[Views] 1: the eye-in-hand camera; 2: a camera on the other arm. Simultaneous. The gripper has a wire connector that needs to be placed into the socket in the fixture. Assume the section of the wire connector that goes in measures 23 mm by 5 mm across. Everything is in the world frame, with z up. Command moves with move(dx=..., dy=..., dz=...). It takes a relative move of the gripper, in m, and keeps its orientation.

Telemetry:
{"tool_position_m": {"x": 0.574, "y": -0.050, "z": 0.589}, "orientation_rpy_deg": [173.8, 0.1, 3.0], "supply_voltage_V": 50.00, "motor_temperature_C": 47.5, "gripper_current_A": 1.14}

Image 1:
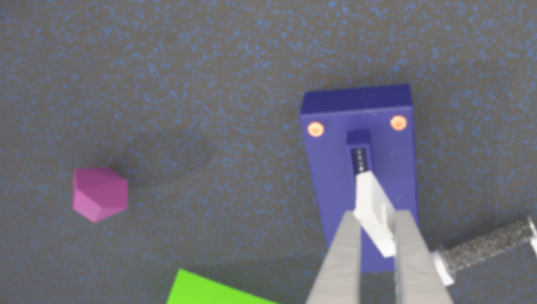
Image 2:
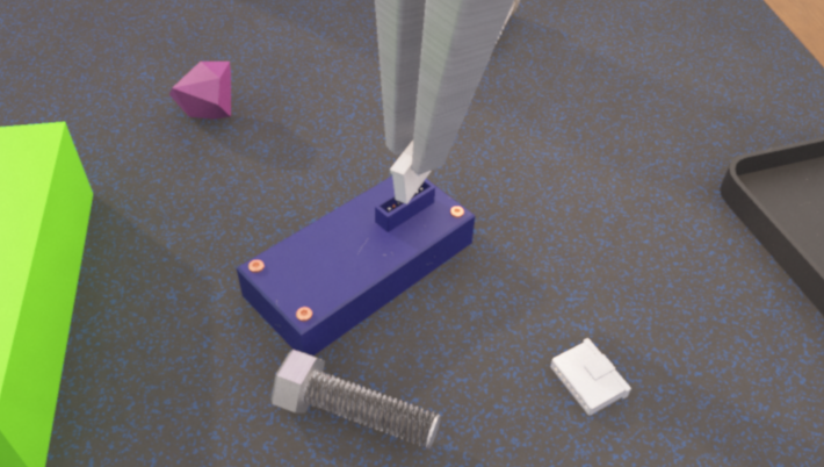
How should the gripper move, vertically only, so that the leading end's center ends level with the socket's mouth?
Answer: move(dx=0.000, dy=0.000, dz=-0.012)
